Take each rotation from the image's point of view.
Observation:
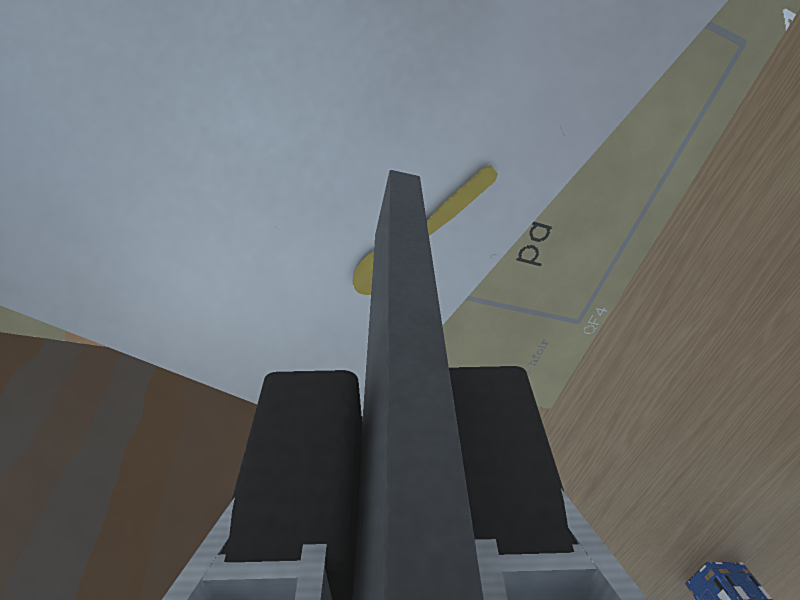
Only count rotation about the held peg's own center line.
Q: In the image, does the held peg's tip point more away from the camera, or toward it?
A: away
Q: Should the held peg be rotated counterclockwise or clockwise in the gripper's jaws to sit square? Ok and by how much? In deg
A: 13.8° counterclockwise
